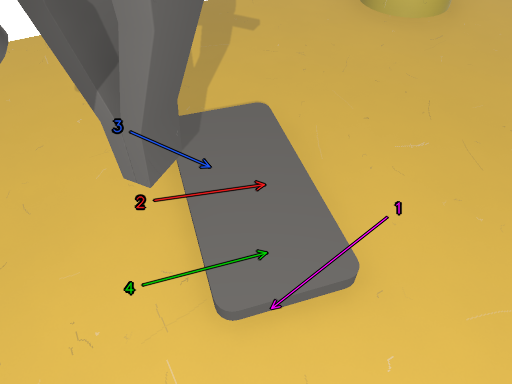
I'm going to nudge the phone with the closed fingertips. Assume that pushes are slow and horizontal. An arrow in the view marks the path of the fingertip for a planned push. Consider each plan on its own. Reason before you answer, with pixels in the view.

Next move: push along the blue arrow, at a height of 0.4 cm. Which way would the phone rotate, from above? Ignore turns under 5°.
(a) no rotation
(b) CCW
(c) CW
Center of mass: [248, 187]
Path: [130, 131] to [209, 166]
Looking along the push, its line passes 0.2 cm left of the center of mass.
The fingertip meets that side 49° from head-on, so it slides along it, and the force ends up left of the center of mass.
That turns it clockwise.
Answer: c

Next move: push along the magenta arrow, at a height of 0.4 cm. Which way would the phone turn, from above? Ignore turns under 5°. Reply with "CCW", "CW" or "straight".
Center of mass: [248, 187]
Path: [387, 217] to [271, 308]
Looking along the push, its line passes 6.0 cm left of the center of mass.
Pushing on the left turns it clockwise.
Answer: CW
